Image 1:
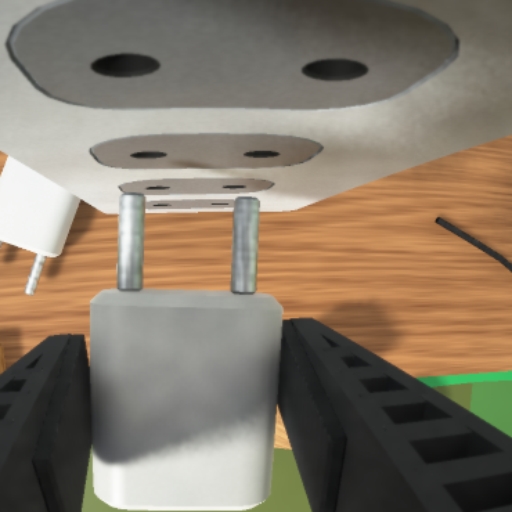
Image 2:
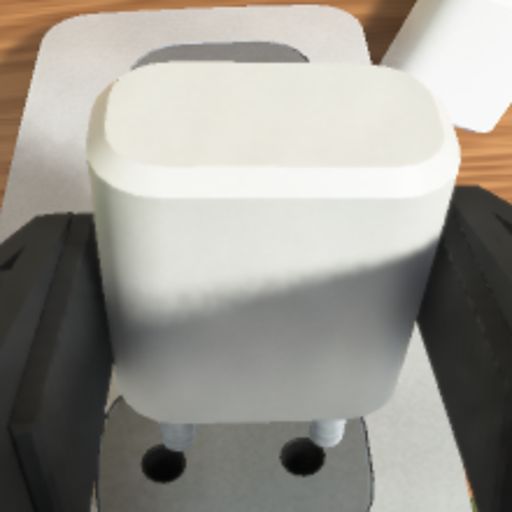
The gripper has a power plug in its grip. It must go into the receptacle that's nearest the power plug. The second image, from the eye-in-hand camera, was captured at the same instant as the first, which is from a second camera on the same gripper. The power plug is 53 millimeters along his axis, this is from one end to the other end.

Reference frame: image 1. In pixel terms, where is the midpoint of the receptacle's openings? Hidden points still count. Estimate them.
x=205, y=153
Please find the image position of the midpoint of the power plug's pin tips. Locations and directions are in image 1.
x=190, y=195
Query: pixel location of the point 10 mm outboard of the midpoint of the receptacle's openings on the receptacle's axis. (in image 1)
x=206, y=212
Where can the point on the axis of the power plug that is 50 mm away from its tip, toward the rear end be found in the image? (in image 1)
x=182, y=480
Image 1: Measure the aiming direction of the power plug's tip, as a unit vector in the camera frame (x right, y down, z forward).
[0.04, -0.98, -0.20]
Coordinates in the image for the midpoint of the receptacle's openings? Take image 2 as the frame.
x=233, y=460
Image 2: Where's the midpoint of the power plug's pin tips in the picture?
x=252, y=437
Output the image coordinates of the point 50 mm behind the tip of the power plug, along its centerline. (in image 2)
x=273, y=134
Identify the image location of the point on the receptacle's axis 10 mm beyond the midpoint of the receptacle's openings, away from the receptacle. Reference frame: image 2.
x=229, y=422
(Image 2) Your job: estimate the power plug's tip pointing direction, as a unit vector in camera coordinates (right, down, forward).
[-0.09, 0.67, 0.73]
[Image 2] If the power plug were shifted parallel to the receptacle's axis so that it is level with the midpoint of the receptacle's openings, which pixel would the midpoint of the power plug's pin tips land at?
x=253, y=463
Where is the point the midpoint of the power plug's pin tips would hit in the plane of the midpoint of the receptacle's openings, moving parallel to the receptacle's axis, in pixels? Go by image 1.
x=189, y=153
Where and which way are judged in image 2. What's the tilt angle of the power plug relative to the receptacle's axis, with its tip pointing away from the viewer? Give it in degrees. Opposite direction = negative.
-0.1
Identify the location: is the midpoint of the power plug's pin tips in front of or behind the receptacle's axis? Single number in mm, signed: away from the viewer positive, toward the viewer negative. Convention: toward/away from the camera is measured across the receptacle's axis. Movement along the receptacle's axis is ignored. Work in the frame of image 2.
-0.7
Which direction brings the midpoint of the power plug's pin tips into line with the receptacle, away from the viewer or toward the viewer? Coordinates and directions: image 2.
away
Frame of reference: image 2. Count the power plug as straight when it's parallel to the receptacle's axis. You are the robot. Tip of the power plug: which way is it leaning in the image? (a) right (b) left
b
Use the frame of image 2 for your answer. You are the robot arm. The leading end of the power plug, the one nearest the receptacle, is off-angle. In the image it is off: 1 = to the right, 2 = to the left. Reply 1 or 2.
2
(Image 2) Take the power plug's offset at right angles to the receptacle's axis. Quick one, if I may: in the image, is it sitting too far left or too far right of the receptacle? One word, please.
right
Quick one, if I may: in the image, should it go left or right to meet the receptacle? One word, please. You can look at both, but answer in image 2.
left
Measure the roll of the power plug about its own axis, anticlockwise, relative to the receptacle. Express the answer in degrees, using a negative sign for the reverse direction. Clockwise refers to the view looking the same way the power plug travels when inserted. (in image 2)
0.0
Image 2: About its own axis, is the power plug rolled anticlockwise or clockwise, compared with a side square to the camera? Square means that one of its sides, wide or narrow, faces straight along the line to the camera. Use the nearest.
anticlockwise
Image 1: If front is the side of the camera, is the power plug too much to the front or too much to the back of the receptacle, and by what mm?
Too much to the front, 0.8 mm.
